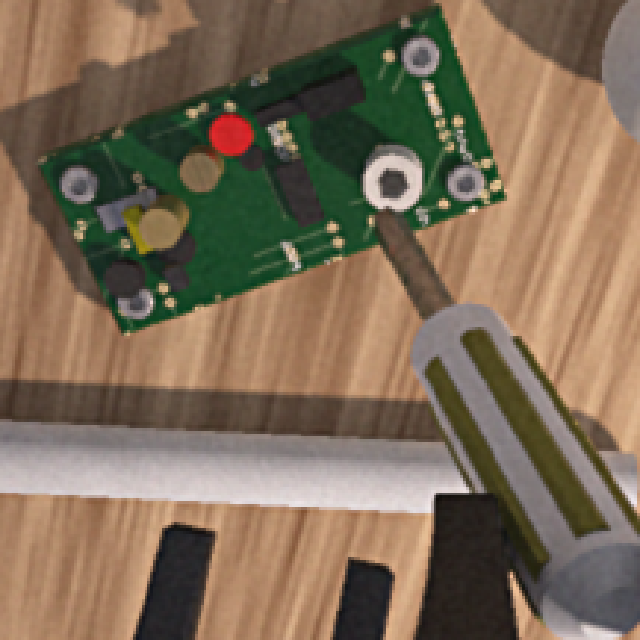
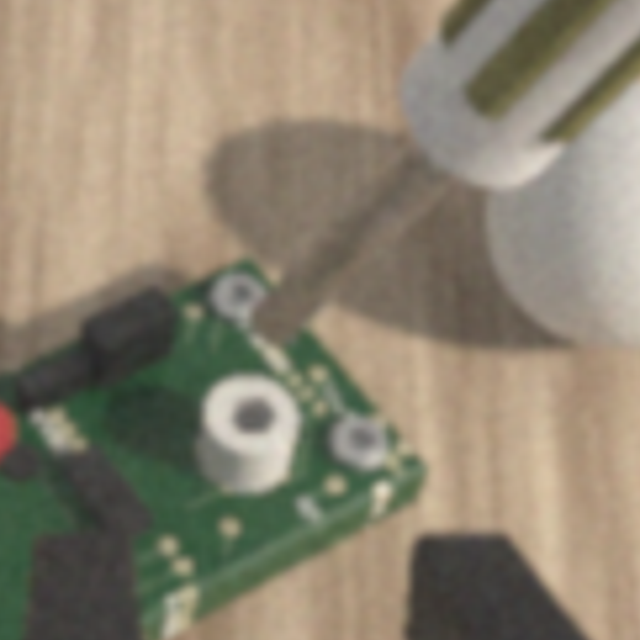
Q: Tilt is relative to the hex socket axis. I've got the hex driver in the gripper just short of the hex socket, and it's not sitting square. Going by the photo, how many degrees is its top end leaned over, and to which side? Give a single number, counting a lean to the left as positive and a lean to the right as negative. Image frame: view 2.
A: -19°
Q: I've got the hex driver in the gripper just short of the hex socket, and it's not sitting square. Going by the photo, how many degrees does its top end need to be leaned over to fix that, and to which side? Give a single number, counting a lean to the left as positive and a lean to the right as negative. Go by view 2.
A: 19°
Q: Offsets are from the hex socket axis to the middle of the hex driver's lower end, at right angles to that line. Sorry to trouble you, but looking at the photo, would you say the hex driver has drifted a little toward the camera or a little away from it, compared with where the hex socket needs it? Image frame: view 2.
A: toward
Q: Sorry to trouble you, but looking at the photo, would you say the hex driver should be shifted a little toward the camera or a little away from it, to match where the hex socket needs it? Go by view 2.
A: away
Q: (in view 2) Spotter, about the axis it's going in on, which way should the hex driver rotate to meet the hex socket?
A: Counterclockwise
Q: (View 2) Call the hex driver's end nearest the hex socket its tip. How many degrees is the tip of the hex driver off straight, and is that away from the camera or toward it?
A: 3°, away from the camera
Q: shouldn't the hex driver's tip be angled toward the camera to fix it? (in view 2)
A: yes
